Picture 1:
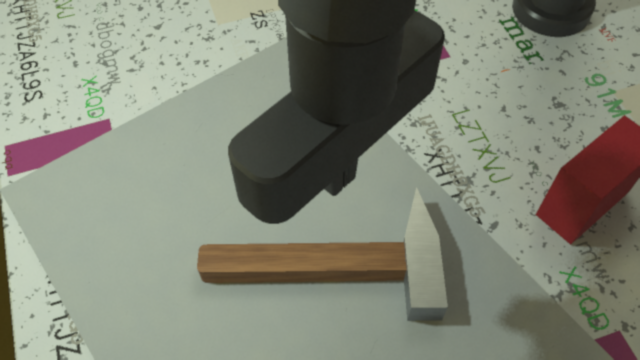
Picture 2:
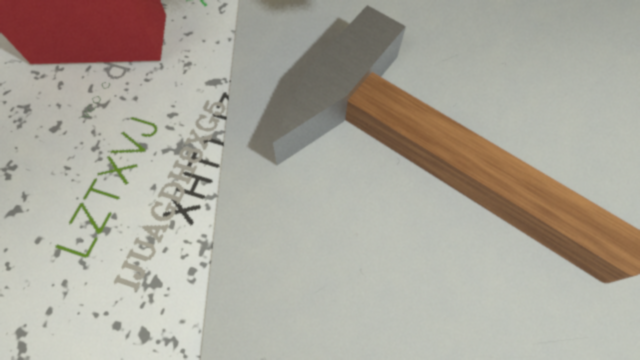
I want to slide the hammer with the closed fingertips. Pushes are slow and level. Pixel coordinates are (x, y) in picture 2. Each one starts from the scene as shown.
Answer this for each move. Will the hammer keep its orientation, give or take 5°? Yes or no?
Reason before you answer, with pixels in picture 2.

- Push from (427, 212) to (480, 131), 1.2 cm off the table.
Center of mass: (355, 85)
Looking along the push, its line passes 8.0 cm right of the center of mass.
Pushing on the right turns it counterclockwise.
Answer: No

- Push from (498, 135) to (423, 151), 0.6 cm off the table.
Center of mass: (355, 85)
Looking along the push, its line passes 5.1 cm left of the center of mass.
Pushing on the left turns it clockwise.
Answer: No

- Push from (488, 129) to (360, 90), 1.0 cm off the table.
Center of mass: (355, 85)
Looking along the push, its line passes 0.1 cm right of the center of mass.
The fingertip meets that side 74° from head-on, so it slides along it, and the force ends up left of the center of mass.
That turns it clockwise.
Answer: No

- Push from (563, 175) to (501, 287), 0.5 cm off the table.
Center of mass: (355, 85)
Looking along the push, its line passes 13.5 cm left of the center of mass.
Pushing on the left turns it clockwise.
Answer: No

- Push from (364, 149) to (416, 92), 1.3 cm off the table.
Center of mass: (355, 85)
Looking along the push, its line passes 3.2 cm right of the center of mass.
Pushing on the right turns it counterclockwise.
Answer: No

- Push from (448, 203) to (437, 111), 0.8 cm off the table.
Center of mass: (355, 85)
Looking along the push, its line passes 5.3 cm right of the center of mass.
Pushing on the right turns it counterclockwise.
Answer: No
